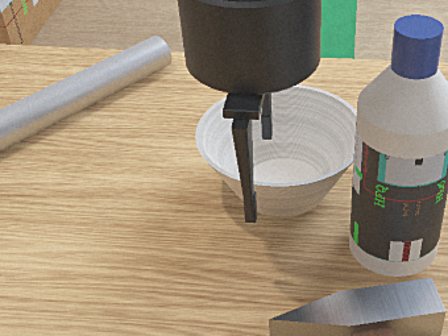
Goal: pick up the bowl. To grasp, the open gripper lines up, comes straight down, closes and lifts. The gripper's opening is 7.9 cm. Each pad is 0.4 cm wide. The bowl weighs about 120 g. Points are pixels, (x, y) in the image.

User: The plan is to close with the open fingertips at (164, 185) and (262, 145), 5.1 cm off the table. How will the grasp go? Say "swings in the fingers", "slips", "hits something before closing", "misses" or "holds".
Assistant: swings in the fingers
